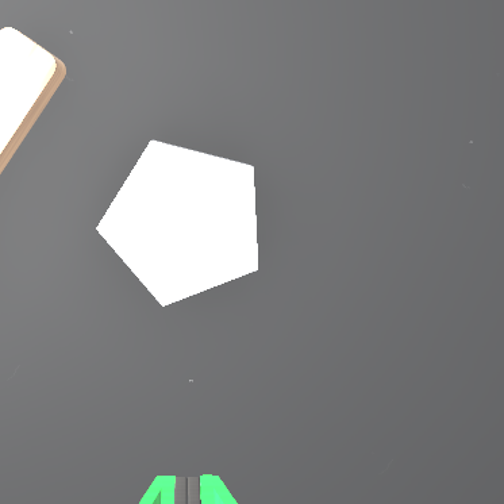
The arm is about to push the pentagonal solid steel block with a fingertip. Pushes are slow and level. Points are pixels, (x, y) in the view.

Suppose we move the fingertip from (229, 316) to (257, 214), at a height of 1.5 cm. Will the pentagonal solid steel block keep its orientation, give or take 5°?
No.
